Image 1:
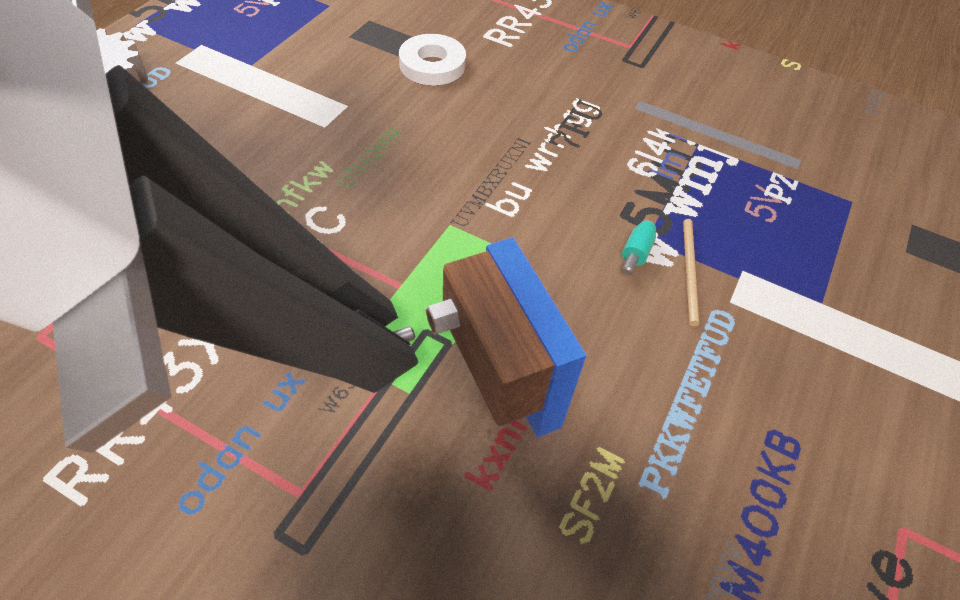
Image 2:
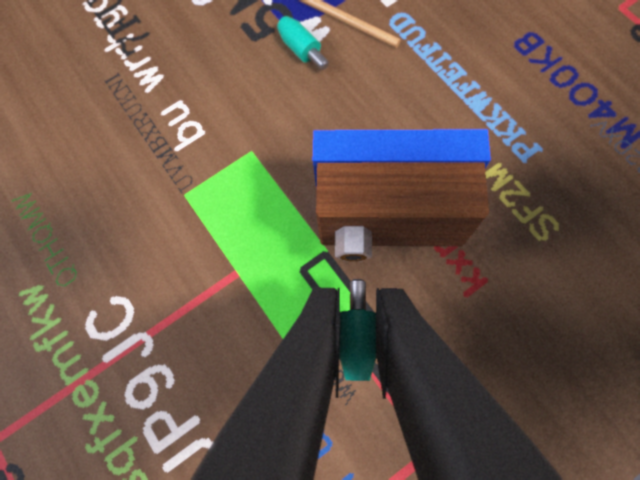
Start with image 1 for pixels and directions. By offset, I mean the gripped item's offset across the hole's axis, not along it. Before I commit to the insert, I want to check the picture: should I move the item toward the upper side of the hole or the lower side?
Move it toward the upper side in the picture.
